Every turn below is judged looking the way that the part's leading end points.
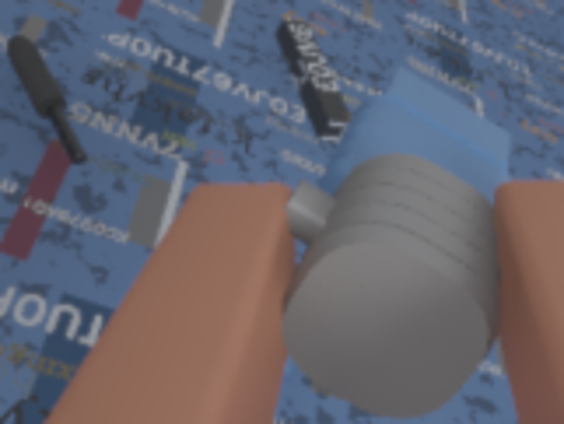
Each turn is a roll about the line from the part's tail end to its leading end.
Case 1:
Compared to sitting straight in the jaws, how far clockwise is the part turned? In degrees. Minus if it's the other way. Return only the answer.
+31
